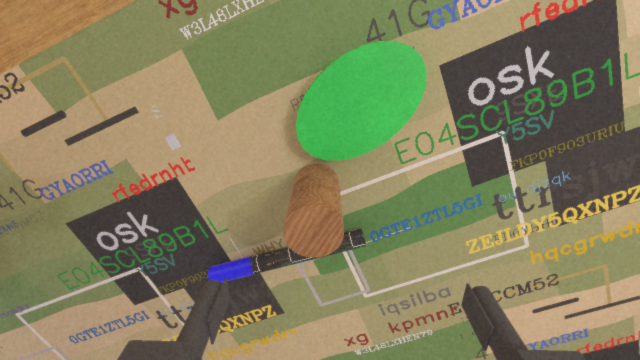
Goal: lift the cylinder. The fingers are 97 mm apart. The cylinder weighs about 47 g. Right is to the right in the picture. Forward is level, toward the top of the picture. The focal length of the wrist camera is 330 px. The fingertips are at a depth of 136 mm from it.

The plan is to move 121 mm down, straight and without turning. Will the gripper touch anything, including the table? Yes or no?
No

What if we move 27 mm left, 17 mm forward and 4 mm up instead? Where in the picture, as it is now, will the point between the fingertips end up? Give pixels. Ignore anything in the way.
(277, 264)

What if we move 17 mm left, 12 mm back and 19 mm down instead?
(308, 281)
